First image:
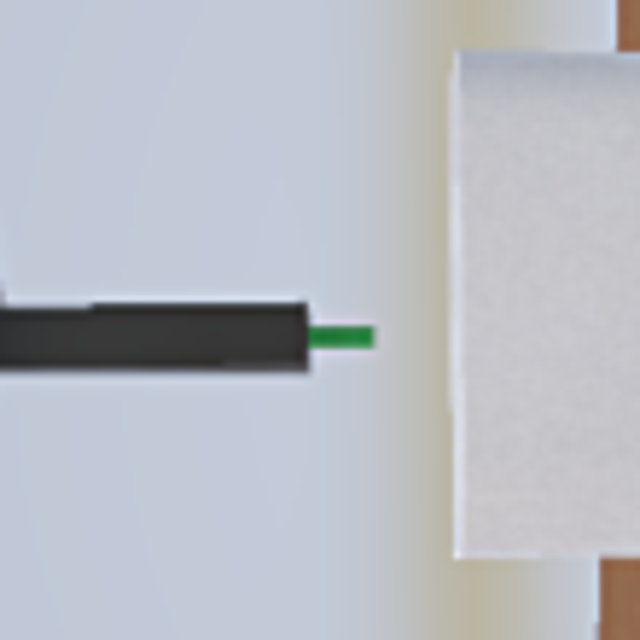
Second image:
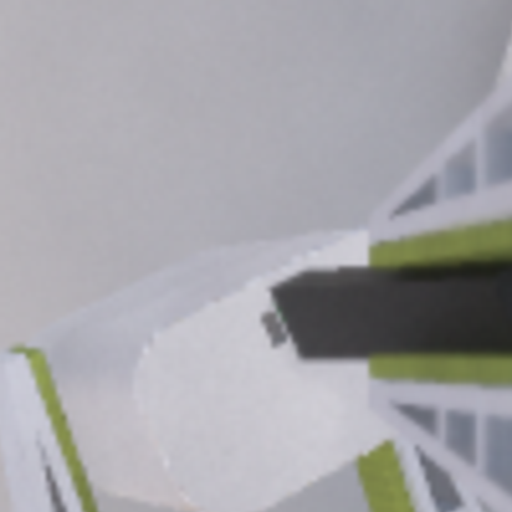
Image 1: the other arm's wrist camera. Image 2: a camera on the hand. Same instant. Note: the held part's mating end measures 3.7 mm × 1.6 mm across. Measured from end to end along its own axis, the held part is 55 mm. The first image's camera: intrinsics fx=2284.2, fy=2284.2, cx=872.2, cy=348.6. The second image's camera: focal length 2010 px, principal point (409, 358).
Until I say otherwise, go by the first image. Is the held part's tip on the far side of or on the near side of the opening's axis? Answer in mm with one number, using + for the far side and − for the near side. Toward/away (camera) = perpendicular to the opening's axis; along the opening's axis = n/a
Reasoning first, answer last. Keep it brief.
The first image: tip at (375, 337), opening at (453, 333)
The second image: tip at (286, 316), opening at (274, 328)
Let g be the gap along the axis, d the offset away from the first image's camera, and s the offset downward in the first image
s ≈ 0.3 mm
In the first image it looks 6.0 mm out along the axis: 1.0 g + 0.02 d = 6.0
In the second image it looks -1.3 mm across the axis (down is positive): -0.95 d + 0.32 s = -1.3
Solving: g = 6.0 mm, d = 1.5 mm
Answer: +1.5
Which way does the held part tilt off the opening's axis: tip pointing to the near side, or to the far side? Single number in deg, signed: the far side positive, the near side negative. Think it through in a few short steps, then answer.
If it were straight, the held part would be seen about 90° from end-on
It's seen about 91° from end-on
Its tail end leans 91 - 90 = 1° to the far side, so its tip points to the near side
Answer: -1
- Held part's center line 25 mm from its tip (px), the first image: (37, 340)
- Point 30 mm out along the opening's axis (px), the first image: (48, 335)
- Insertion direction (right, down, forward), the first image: [0.98, -0.01, 0.20]
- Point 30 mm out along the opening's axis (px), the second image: (385, 325)
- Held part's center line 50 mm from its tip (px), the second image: (499, 308)
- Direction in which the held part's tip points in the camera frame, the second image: [-0.42, -0.01, 0.91]
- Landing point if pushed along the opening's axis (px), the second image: (267, 316)
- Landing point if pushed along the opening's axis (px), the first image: (452, 337)
